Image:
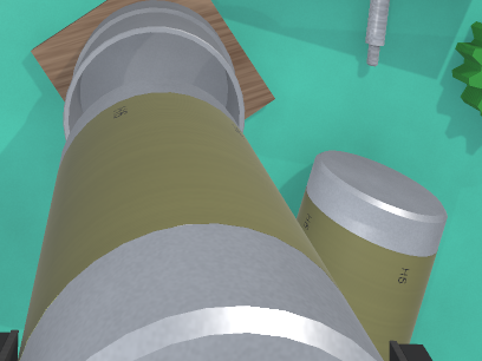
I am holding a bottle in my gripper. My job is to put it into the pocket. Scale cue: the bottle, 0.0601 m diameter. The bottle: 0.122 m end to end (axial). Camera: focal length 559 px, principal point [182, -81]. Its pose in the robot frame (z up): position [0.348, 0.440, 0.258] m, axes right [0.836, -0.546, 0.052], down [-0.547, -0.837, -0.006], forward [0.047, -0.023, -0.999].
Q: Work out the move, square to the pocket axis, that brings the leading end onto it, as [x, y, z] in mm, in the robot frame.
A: [1.9, 2.6, 0.0]
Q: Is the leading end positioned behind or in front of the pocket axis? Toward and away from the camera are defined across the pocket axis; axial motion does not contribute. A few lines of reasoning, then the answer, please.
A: Leading end at [154, 170], pocket at [154, 117]
Gap along the axis ≈ 39.6 mm
Pushed straight in, it lands at [154, 125]
Its miss has a component of 8.2 px away from the viewer
Scale that way ≈ 2.56 px/mm
Offset = 8.2 / 2.56 = 3.2 mm
Answer: Behind
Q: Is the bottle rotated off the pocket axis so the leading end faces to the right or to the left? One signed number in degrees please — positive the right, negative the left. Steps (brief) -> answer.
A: Leading end at [154, 170]
50 mm back along its center line: [171, 266]
If it were straight, that would be at [155, 266]
The difference has a component of 16.1 px to the right
At about 4.34 px/mm, that's 16.1 / 4.34 = 3.7 mm
Its tail end leans asin(3.7 / 50) = 4° that way, so its leading end points to the left
Answer: -4
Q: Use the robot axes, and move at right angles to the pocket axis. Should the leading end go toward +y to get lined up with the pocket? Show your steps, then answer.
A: Move to the right ≈ 0.1 mm, along [0.84, -0.54, 0.00]
Move away from the viewer ≈ -3.2 mm, along [-0.54, -0.84, 0.00]
y: 0.1 × -0.54 + -3.2 × -0.84 = 2.6 mm
Answer: Yes
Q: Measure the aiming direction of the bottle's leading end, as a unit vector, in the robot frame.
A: [-0.06, 0.04, -1.00]
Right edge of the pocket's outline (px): [239, 115]
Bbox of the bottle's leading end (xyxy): [65, 83, 240, 258]
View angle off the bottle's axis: 24°
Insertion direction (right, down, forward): [-0.05, 0.01, 1.00]
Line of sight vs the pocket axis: 19°
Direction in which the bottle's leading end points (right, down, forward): [-0.13, 0.00, 0.99]
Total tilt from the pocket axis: 4°
